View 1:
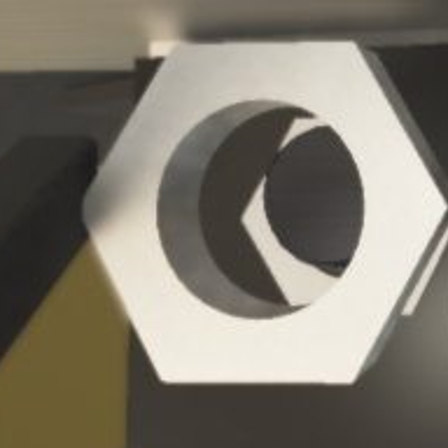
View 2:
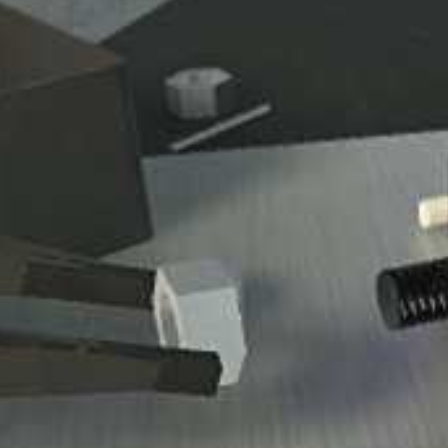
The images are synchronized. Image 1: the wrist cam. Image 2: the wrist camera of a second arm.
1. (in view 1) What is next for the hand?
Tilt the gripped hex nut's back end 4 deg right and 5 deg toward the top of the picture, pivoting on its leading end. Shift the gripped hex nut 4 mm toward the top of the picture. Then guide it straight on.
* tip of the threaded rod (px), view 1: (330, 193)
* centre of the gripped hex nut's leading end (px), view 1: (292, 204)
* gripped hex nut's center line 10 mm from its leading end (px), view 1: (269, 206)
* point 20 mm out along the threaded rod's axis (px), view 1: (313, 178)
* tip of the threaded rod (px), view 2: (386, 301)
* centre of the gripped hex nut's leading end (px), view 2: (226, 320)
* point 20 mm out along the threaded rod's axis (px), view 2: (308, 317)
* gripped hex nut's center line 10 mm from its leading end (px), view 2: (185, 327)
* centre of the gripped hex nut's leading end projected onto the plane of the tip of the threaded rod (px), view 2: (385, 287)
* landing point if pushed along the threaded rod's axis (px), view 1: (331, 230)
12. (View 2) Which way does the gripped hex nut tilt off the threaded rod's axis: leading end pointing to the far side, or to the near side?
far side
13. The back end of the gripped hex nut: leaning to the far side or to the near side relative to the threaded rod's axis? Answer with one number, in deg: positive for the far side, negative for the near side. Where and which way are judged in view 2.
-7
